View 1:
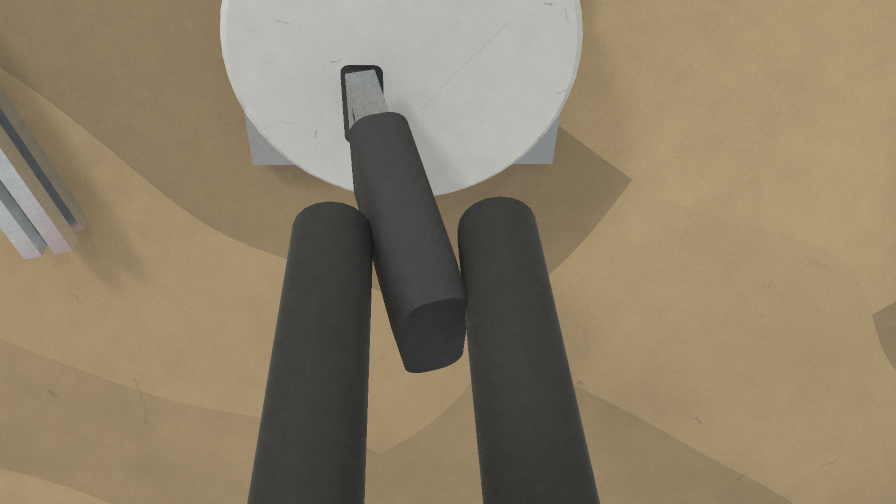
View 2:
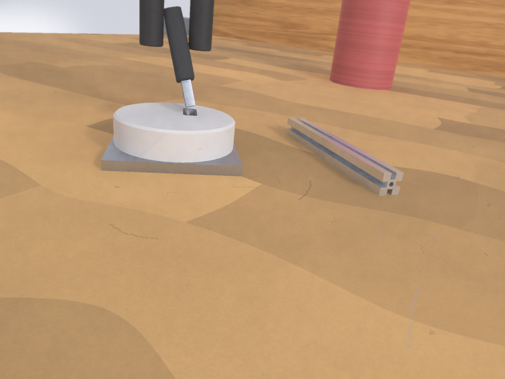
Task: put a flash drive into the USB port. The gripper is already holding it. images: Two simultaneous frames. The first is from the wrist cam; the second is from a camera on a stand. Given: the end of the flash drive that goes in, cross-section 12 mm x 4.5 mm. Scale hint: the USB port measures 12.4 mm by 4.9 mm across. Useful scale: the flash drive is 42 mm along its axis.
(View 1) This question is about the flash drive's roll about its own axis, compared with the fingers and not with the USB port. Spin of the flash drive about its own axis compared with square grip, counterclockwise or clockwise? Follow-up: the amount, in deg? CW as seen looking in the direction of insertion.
clockwise, 2°
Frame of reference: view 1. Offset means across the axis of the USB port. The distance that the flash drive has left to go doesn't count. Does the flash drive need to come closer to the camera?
No.
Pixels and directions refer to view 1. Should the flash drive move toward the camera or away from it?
away
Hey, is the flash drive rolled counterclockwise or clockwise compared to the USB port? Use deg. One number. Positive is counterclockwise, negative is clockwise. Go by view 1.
1
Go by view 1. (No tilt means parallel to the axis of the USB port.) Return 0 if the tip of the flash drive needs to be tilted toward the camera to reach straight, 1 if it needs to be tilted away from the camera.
1
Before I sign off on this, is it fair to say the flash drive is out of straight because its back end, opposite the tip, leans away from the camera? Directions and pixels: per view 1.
Yes
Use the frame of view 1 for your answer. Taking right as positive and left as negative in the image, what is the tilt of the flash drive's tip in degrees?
-15°
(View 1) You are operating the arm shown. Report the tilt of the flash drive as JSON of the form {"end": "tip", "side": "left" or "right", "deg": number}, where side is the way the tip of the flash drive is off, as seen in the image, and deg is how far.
{"end": "tip", "side": "left", "deg": 15}
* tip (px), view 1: (361, 101)
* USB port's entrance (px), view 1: (363, 105)
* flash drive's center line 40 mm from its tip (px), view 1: (430, 321)
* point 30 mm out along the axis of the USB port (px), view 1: (355, 226)
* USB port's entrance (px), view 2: (189, 112)
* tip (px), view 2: (190, 106)
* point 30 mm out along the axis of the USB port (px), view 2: (193, 46)
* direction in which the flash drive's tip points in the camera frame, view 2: [0.16, 0.97, 0.20]
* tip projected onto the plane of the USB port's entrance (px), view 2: (190, 113)
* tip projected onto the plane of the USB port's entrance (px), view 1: (362, 90)
